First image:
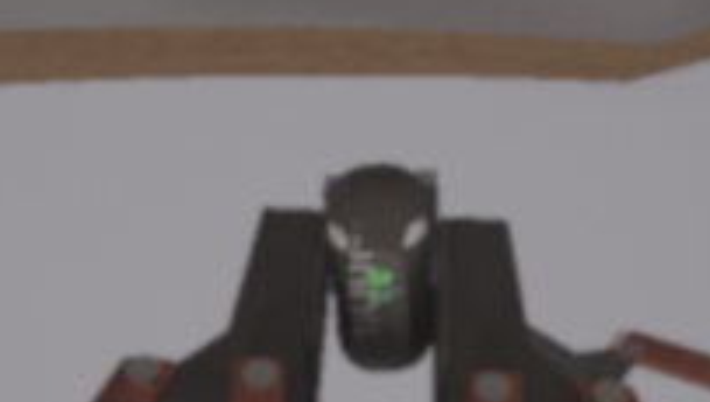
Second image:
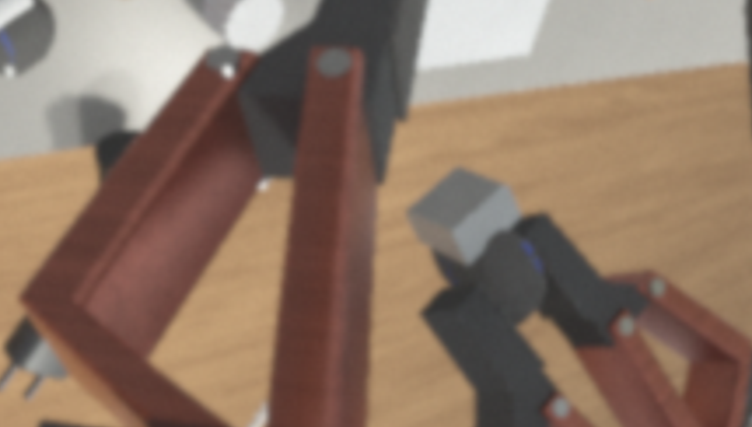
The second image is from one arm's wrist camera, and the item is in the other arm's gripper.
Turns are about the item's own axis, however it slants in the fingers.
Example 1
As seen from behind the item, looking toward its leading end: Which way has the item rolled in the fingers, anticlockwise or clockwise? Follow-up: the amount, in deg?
6 degrees anticlockwise

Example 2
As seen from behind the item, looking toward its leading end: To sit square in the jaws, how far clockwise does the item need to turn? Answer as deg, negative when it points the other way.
6

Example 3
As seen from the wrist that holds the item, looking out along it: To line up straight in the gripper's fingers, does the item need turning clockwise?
Yes

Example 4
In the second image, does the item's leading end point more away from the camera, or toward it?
Toward

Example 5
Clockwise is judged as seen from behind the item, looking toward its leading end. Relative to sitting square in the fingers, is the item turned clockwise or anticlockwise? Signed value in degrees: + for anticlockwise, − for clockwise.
6
